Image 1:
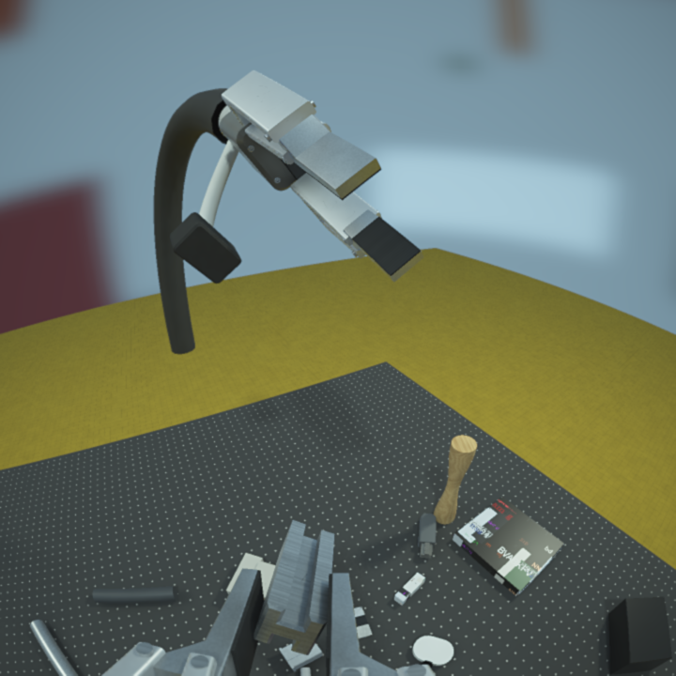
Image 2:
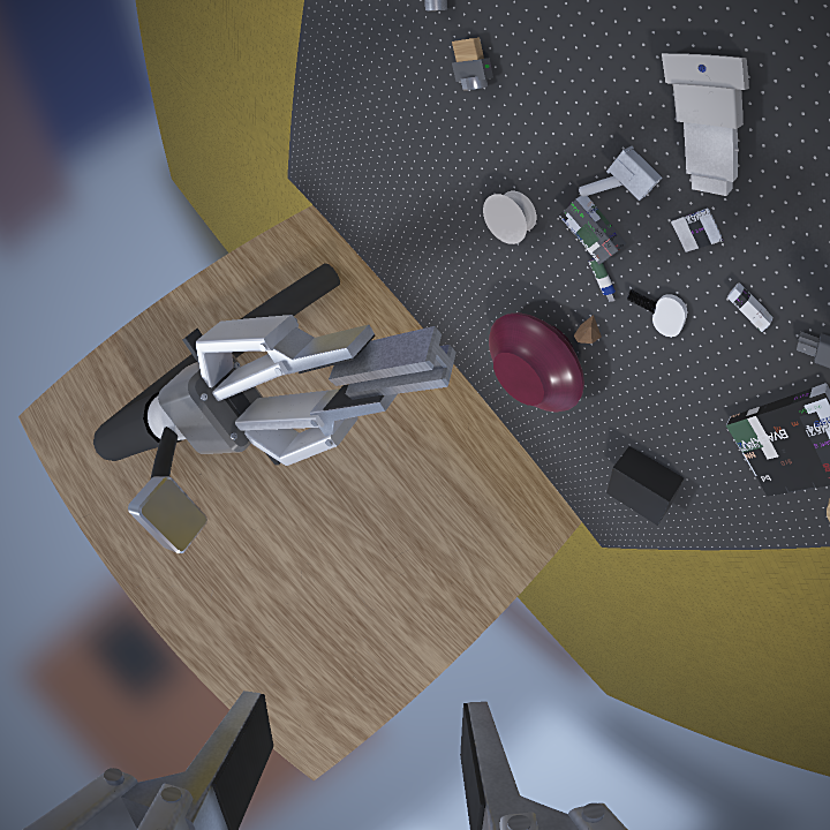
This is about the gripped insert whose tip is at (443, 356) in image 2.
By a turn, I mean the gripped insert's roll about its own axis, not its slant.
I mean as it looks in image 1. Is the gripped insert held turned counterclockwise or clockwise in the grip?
Clockwise
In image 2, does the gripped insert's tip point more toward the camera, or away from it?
Toward
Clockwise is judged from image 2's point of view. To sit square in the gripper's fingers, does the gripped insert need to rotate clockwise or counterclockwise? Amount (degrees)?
Clockwise, 20°
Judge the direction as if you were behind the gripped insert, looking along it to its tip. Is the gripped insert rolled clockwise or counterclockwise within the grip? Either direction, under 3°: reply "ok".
Clockwise
